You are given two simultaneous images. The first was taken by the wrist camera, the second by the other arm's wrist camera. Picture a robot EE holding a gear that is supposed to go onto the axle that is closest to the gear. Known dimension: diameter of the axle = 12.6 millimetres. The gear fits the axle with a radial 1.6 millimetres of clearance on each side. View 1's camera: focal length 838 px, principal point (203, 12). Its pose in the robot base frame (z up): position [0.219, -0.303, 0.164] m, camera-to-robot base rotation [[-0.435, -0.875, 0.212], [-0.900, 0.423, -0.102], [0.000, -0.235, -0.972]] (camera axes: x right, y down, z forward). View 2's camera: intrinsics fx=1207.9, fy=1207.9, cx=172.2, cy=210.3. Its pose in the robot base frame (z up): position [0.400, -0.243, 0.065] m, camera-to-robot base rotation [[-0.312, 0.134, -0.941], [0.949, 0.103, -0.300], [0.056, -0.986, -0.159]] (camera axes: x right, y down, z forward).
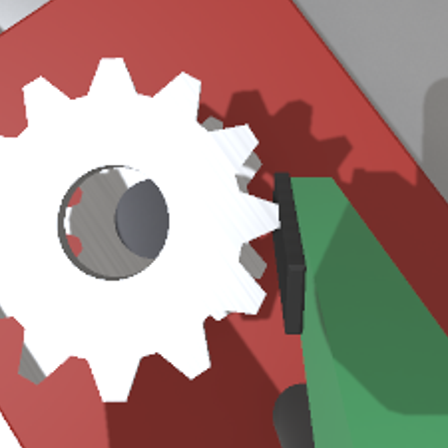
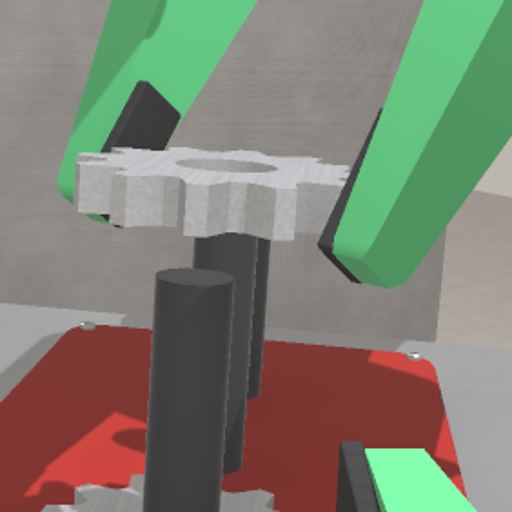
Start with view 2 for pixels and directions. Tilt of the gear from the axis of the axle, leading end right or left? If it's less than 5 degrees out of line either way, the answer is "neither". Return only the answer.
neither
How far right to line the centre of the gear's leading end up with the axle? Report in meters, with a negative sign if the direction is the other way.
-0.004
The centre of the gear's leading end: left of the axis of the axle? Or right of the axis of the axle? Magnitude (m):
0.004 m right
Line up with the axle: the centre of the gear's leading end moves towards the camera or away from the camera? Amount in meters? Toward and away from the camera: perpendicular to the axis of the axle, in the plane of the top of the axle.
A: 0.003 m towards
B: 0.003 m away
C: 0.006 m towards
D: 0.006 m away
B
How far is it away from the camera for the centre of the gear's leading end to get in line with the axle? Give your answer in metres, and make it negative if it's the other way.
0.003
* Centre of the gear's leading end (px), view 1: (118, 221)
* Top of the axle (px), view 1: (153, 218)
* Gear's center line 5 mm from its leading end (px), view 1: (114, 221)
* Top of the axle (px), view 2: (195, 276)
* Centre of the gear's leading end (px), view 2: (223, 211)
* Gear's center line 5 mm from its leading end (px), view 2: (225, 179)
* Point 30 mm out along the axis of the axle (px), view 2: (207, 85)
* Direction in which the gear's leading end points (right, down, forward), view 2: [-0.06, 0.99, 0.16]
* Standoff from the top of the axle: 0.011 m
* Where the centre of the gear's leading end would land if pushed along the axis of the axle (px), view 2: (219, 281)
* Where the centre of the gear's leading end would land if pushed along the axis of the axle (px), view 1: (124, 220)
